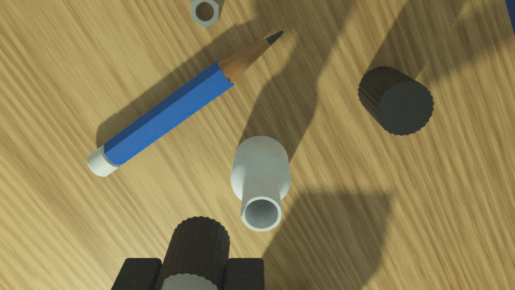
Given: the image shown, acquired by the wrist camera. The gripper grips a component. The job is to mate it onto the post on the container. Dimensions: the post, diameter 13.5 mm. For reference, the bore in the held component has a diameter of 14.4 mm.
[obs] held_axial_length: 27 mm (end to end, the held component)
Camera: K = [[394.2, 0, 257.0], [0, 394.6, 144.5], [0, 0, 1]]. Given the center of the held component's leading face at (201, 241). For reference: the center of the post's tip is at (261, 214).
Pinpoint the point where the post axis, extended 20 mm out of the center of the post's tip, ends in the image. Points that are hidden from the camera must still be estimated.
(262, 252)

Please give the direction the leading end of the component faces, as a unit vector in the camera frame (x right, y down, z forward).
[0.00, -0.37, 0.93]

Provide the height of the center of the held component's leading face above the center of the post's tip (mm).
3.6 mm

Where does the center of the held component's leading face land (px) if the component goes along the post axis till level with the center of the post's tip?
(202, 234)

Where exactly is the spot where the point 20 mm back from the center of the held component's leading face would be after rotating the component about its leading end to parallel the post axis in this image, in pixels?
(191, 284)

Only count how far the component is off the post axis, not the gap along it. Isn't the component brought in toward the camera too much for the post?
No

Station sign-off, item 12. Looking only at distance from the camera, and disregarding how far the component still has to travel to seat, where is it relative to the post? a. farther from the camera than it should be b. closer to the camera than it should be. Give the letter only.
a

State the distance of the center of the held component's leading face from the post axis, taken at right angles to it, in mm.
21.0 mm
